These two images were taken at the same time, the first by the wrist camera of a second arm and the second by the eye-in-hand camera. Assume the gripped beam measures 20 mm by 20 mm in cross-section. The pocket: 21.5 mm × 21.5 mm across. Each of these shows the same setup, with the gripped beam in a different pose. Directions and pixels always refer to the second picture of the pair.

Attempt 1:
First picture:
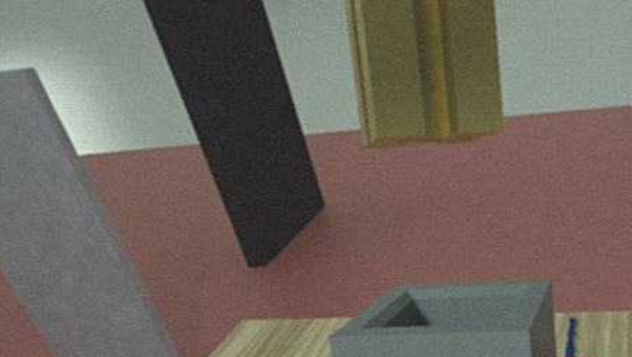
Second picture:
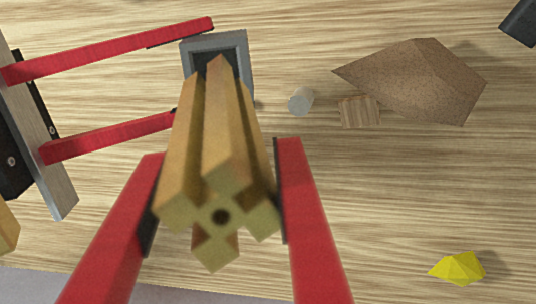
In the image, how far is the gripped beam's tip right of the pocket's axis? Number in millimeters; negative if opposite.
2
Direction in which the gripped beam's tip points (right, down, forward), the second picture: [-0.08, -0.33, 0.94]
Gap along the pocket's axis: 28 mm

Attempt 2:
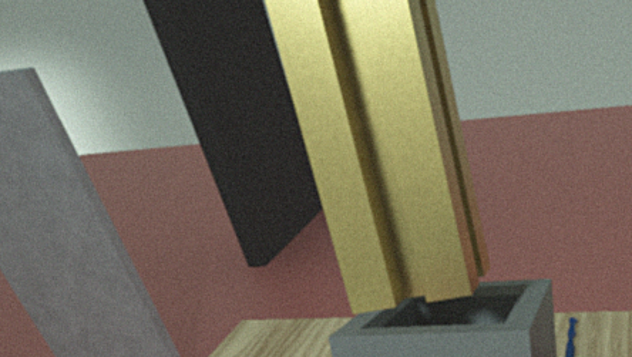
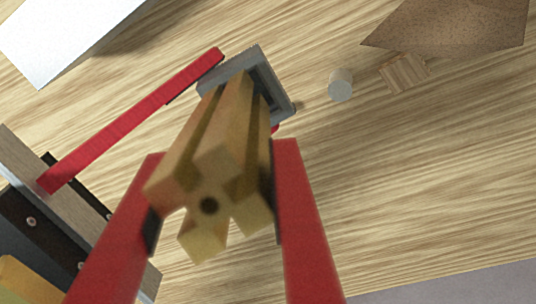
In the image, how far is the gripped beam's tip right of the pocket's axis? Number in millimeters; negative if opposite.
-4
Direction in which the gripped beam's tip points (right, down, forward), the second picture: [0.03, -0.25, 0.97]
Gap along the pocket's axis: 4 mm

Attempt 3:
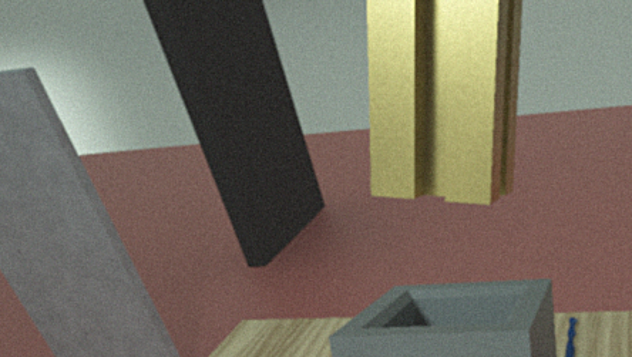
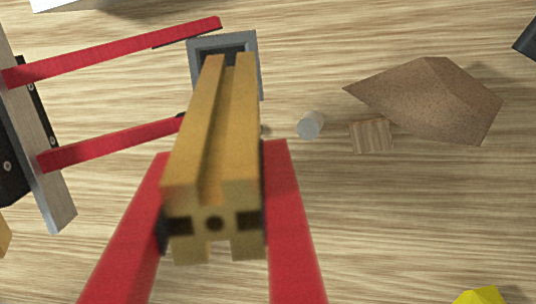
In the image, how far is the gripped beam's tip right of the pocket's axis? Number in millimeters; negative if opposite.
5
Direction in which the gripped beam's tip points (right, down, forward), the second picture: [0.01, -0.38, 0.93]
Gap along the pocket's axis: 19 mm

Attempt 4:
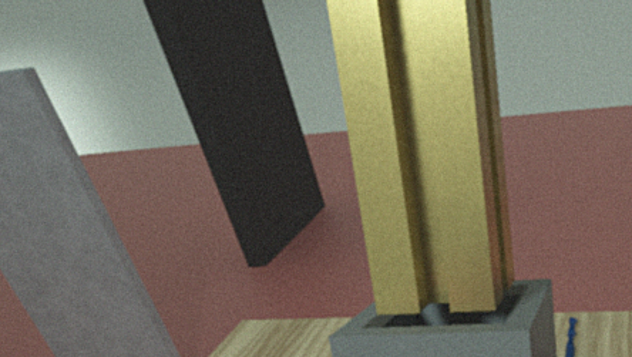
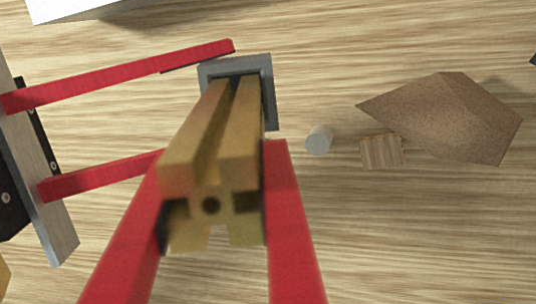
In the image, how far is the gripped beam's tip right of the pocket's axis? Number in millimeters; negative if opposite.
0
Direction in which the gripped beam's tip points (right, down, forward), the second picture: [0.03, -0.25, 0.97]
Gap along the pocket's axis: 2 mm

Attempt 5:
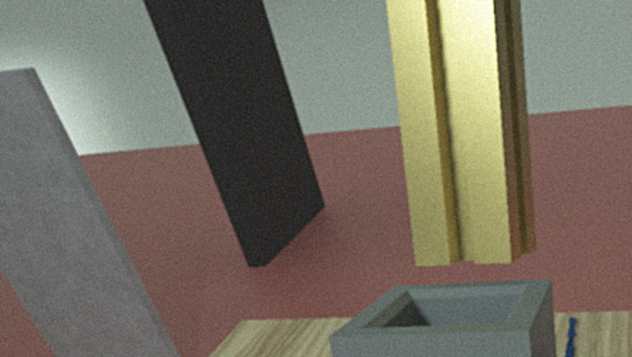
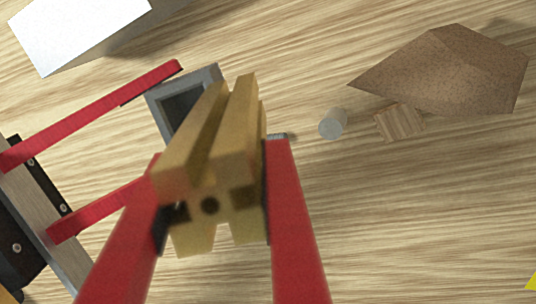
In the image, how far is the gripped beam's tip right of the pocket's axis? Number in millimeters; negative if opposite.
22
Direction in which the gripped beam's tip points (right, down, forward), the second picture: [0.03, -0.25, 0.97]
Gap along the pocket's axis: 3 mm

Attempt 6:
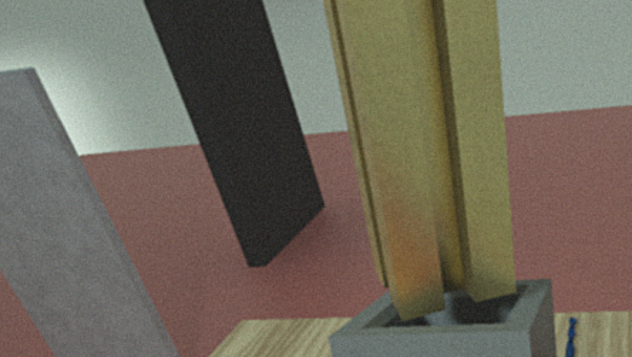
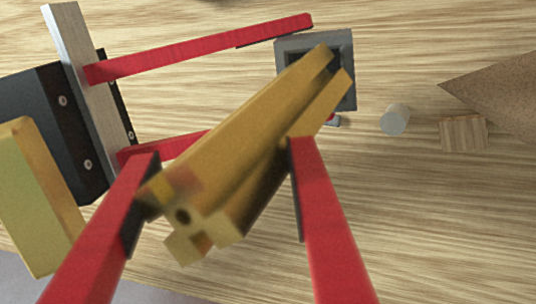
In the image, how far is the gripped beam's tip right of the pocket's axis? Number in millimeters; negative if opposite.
1
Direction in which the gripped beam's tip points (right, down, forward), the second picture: [0.40, -0.37, 0.84]
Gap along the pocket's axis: 4 mm
